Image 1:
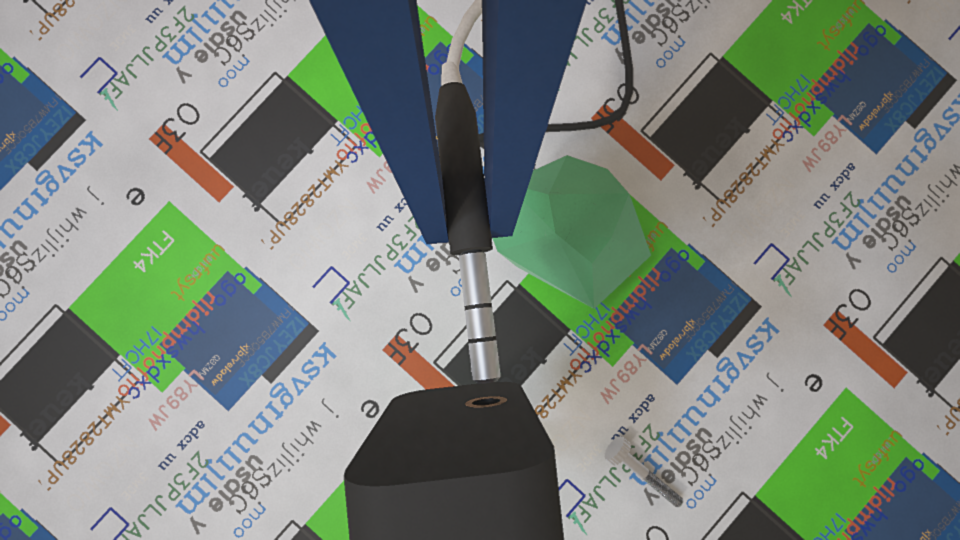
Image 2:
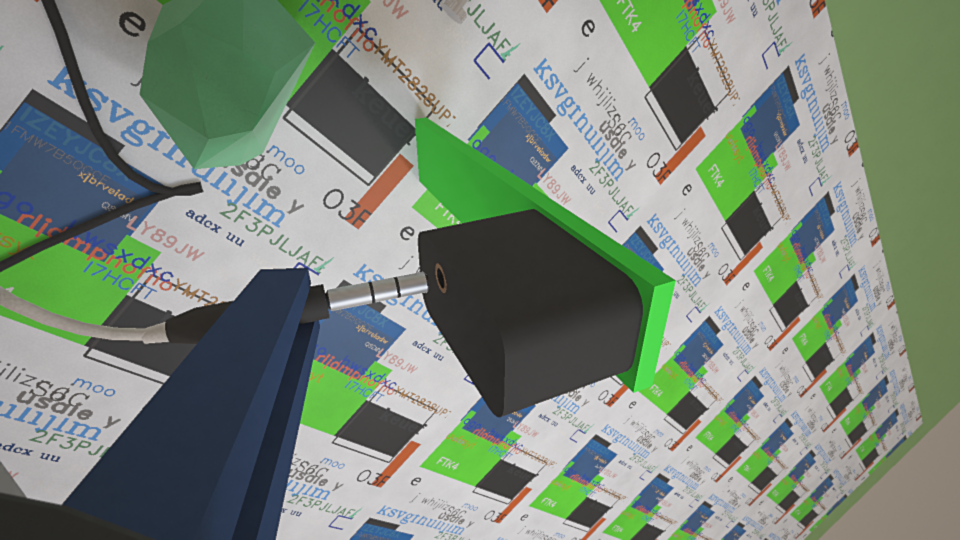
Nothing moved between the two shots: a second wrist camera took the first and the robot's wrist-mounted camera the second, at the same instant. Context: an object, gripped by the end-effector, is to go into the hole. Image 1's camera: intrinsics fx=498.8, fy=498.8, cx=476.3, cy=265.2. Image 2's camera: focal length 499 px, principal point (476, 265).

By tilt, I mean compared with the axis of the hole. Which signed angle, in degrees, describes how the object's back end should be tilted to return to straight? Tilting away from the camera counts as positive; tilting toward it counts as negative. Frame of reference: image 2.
-5.4°

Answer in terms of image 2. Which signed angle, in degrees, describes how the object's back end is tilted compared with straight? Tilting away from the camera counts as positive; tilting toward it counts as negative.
+5.4°

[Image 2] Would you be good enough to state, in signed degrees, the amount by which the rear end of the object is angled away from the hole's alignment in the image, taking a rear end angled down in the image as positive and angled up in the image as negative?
-2.6°

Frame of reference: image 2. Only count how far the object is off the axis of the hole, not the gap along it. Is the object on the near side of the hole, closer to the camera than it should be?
Yes

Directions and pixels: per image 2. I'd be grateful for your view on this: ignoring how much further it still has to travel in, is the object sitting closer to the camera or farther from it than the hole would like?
closer
